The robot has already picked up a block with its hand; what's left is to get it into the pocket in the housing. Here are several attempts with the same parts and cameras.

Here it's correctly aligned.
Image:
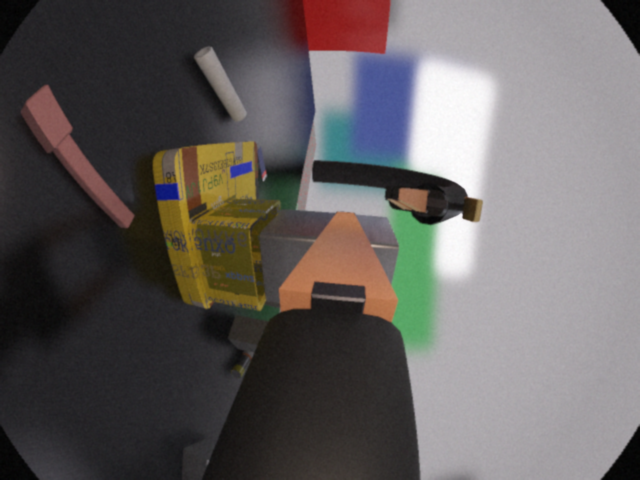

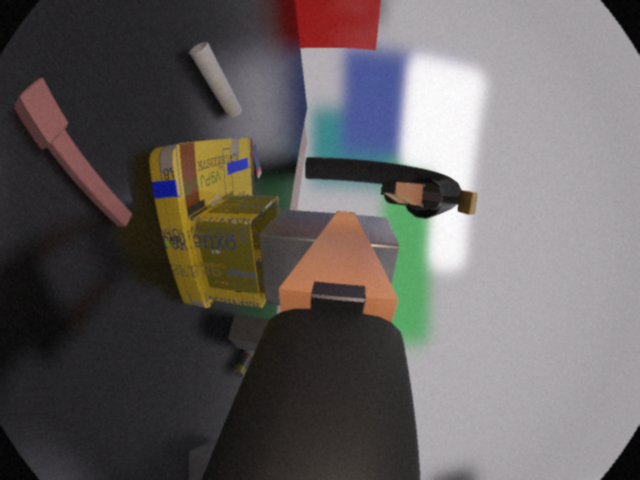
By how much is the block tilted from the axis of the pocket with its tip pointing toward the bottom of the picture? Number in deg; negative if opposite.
-2

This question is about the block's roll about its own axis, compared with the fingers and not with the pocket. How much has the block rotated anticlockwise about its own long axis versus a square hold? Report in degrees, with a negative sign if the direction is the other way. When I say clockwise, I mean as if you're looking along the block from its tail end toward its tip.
-1

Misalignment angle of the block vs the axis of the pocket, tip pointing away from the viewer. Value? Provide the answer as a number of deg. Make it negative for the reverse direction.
2

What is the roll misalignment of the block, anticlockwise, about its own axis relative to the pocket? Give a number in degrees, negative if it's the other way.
-1

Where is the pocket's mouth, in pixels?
(269,248)

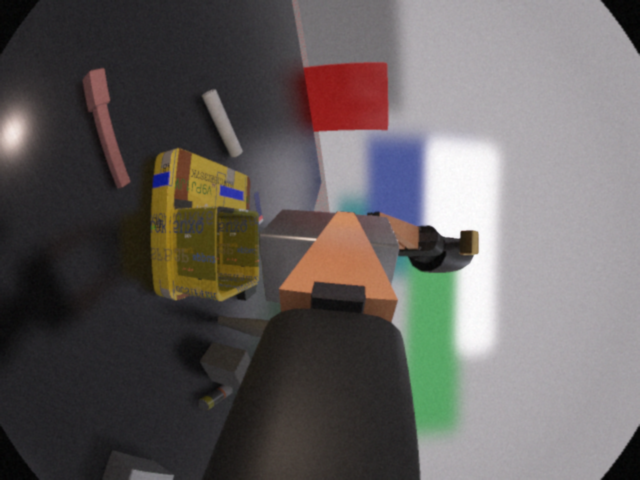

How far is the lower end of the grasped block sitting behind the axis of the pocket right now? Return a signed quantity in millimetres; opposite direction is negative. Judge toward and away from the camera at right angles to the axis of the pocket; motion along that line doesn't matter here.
3

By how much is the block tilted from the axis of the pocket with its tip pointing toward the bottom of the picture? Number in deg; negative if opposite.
-3

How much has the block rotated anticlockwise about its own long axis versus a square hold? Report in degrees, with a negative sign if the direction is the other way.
0

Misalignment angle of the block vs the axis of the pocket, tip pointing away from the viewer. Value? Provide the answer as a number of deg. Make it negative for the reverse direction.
-6

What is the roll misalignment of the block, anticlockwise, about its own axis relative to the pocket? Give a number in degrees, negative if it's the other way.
21

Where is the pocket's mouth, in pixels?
(240,251)

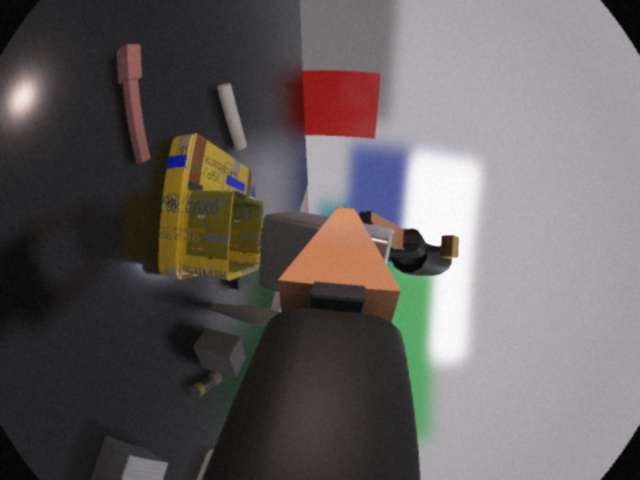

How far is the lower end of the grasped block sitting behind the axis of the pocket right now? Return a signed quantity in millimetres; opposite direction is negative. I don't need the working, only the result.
1

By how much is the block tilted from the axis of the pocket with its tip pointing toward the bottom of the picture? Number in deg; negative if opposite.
-8

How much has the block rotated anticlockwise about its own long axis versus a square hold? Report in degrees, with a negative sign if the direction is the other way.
-13

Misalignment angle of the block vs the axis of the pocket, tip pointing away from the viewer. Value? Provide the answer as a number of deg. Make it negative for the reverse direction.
13

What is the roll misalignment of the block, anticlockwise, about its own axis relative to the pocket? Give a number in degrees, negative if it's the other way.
10

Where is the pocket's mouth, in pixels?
(247,235)

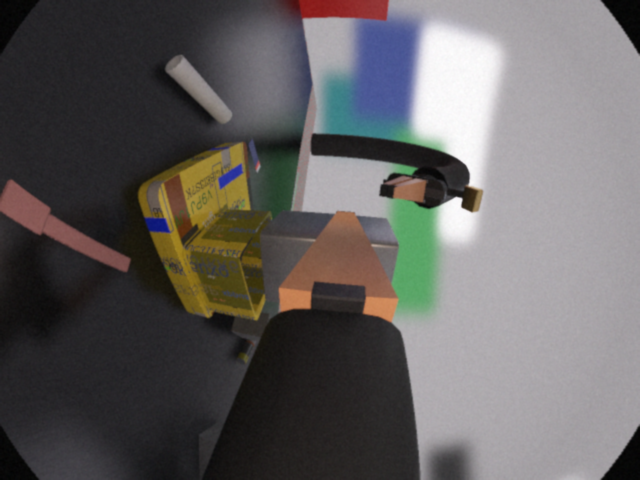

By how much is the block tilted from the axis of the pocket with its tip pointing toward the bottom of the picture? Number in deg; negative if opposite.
0

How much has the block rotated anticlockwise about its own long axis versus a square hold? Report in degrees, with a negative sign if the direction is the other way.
-2

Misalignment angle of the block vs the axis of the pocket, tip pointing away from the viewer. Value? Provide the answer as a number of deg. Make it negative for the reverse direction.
0

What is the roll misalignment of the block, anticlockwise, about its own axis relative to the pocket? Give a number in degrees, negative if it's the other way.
-11

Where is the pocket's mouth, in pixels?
(262,265)

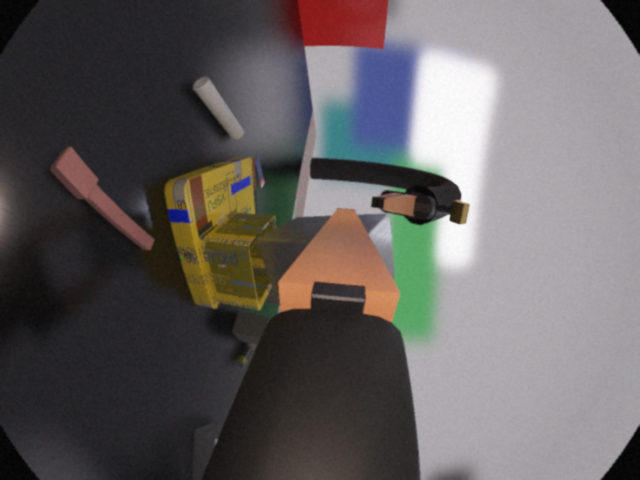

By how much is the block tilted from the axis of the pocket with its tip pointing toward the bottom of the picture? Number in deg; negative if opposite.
0

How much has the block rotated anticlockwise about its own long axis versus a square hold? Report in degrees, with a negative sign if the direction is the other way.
3

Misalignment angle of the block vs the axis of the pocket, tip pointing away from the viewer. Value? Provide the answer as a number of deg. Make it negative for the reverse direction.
29

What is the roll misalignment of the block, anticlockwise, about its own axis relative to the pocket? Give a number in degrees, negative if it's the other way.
-2

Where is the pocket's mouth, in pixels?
(266,261)

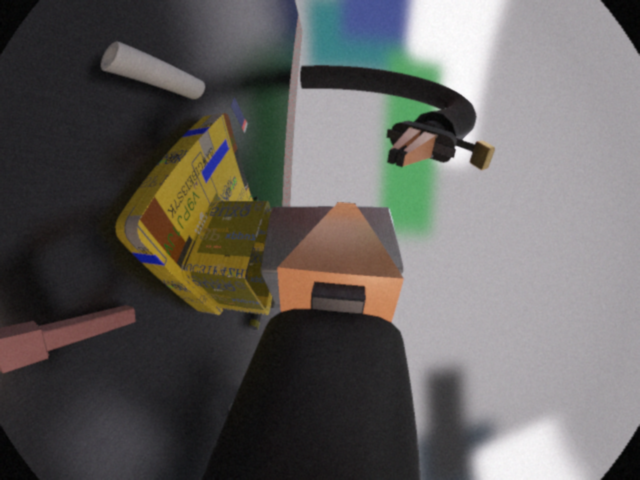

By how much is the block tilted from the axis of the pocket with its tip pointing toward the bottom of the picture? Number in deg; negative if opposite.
3

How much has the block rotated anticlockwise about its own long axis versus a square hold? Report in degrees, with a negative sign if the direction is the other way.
29

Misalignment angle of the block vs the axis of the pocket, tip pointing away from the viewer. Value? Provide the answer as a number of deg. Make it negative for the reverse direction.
-3

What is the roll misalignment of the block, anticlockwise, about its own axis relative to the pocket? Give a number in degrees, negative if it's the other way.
0

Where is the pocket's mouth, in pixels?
(267,261)

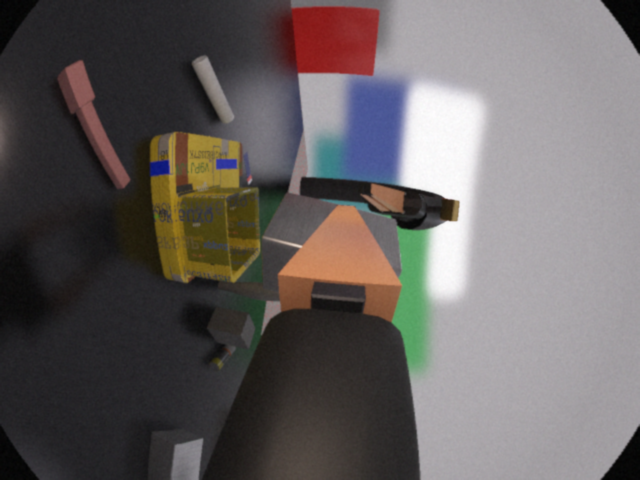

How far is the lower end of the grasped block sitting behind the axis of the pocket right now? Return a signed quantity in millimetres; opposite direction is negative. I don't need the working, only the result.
-15

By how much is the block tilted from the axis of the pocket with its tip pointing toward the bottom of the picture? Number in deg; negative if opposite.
-10

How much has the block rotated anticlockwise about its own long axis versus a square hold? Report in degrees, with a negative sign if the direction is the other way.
18

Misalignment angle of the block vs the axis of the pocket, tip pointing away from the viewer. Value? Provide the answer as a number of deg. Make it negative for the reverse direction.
-4

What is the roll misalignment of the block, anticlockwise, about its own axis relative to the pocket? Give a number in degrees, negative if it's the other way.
24

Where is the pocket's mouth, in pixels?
(245,230)
